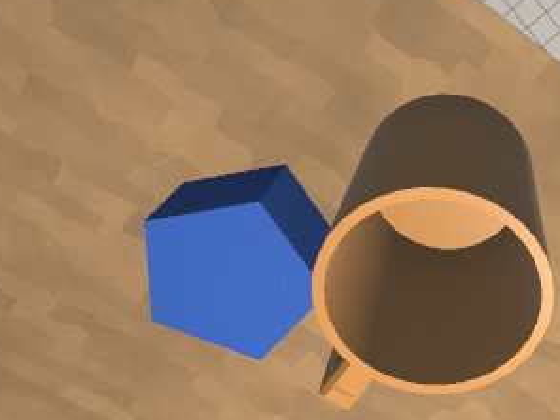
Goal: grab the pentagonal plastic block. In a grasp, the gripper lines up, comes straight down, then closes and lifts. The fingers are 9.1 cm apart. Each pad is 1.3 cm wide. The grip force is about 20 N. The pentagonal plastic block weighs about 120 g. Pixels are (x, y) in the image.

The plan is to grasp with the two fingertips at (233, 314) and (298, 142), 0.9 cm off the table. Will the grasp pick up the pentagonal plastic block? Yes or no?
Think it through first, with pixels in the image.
Way in: clear.
The fingers overlap it by 2.9 cm from their tips.
Width at the pads: 6.9 cm
Once gripped, the pads press on it head-on.
Weight: about 120 g
Center of mass: (244, 258), 0.5 cm horizontally from the middle of where it's gripped
The pads can hold that.
Answer: Yes
